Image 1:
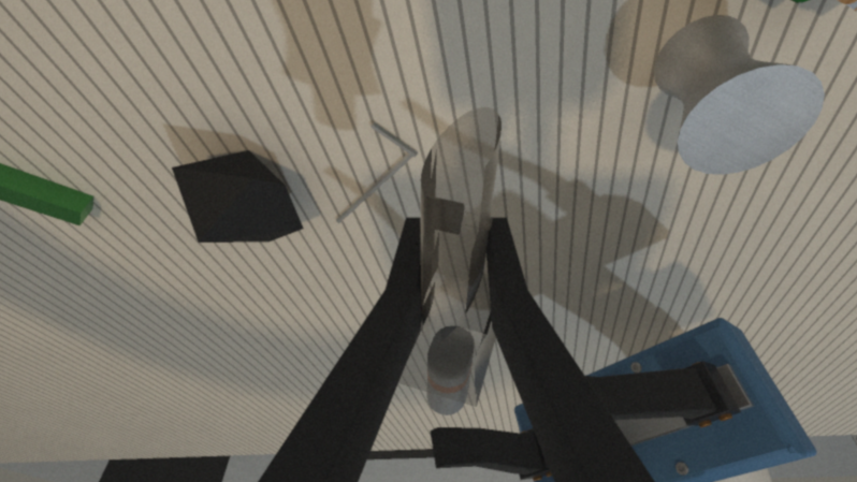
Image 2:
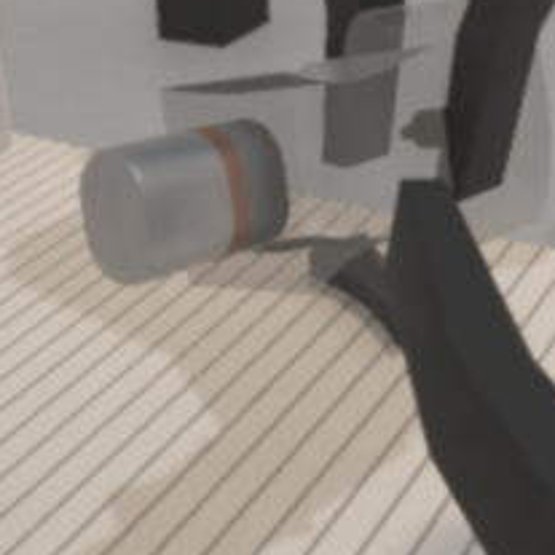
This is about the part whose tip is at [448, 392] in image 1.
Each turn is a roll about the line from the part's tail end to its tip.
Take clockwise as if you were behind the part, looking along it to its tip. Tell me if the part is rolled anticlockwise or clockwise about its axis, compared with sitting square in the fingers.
clockwise
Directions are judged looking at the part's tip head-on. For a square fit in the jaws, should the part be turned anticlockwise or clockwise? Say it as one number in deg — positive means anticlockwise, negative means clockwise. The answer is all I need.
-17
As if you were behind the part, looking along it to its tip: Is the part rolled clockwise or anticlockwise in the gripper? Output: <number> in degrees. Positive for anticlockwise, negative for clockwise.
-17
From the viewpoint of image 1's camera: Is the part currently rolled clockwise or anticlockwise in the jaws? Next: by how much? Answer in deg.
17° clockwise
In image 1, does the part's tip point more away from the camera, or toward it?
away
